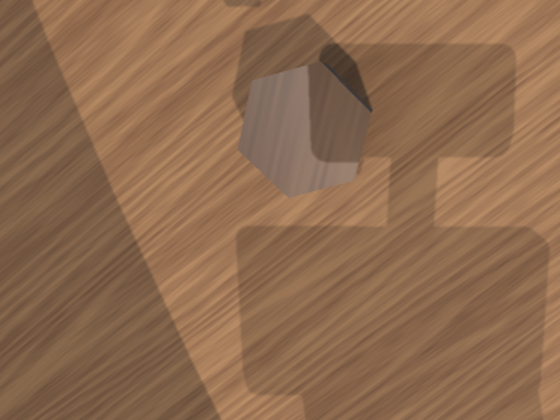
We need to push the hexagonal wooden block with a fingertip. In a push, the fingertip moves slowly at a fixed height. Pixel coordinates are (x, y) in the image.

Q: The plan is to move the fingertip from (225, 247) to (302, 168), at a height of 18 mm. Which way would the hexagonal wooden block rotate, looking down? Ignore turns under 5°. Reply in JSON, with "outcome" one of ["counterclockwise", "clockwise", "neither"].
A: {"outcome": "counterclockwise"}
